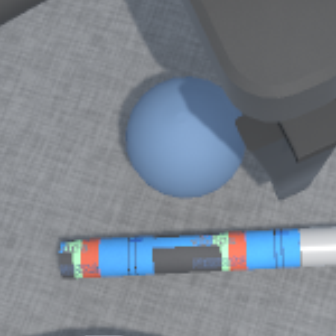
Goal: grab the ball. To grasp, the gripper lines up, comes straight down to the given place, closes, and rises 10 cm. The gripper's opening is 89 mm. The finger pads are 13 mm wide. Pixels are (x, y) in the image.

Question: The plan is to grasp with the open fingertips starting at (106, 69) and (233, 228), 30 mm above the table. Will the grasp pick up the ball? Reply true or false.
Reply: true
